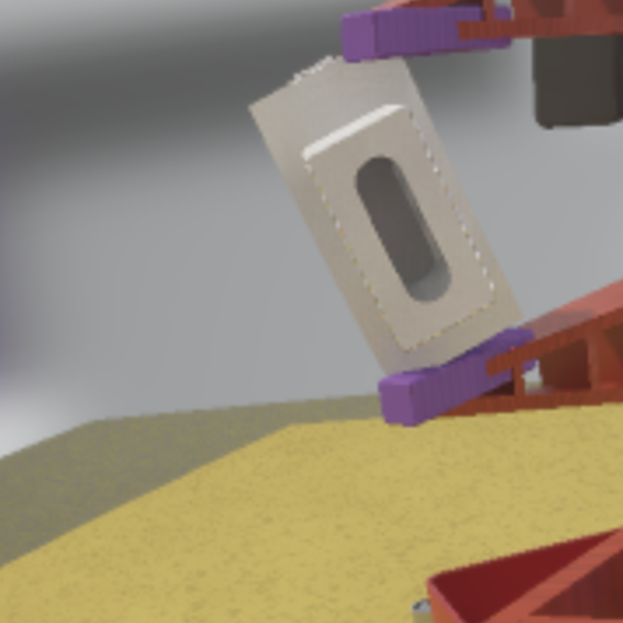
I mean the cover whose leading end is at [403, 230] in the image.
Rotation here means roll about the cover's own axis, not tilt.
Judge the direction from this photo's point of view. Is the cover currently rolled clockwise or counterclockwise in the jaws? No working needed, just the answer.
Counterclockwise
